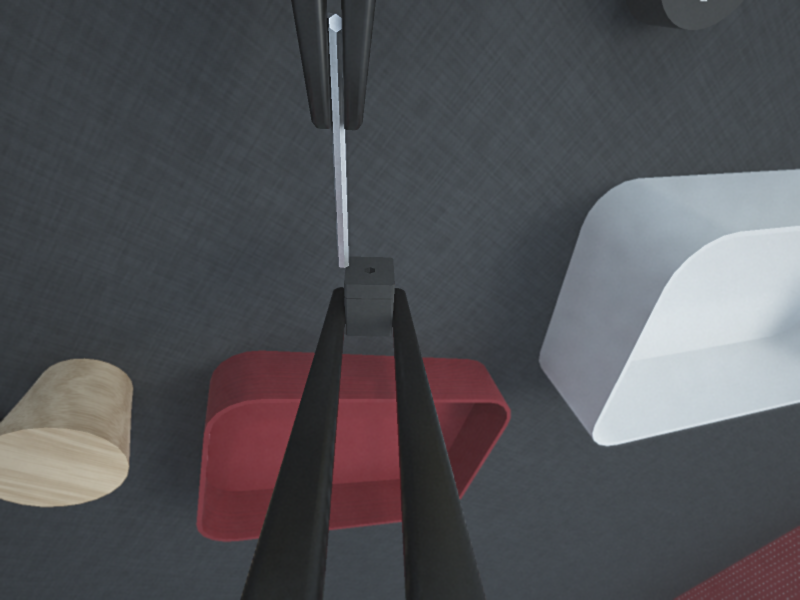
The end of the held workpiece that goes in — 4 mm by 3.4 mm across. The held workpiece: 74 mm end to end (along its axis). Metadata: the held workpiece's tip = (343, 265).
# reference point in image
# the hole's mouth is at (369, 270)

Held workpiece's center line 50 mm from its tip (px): (337, 113)
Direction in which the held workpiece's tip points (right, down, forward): [-0.04, 0.82, 0.57]
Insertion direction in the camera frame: [-0.06, 0.79, 0.60]
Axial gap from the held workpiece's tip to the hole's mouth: 2.1 mm
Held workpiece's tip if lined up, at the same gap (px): (369, 265)
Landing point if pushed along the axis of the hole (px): (343, 270)
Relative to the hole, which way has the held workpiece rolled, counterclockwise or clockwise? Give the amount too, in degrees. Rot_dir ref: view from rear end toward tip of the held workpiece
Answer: Can't tell exactly from this view: somewhere between 16 degrees clockwise and 22 degrees counterclockwise. I'd look again from closer, or from another side.
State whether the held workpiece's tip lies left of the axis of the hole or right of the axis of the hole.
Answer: Left
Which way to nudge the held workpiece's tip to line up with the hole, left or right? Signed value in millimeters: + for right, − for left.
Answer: 9.3
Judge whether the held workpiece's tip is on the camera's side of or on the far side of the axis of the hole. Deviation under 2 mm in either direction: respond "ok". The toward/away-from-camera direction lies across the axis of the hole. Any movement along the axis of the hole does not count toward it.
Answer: ok
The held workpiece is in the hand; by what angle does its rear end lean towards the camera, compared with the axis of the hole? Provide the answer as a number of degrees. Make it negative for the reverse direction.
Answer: -2
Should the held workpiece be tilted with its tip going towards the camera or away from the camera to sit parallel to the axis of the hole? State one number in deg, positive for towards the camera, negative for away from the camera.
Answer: -2
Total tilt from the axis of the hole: 3 degrees
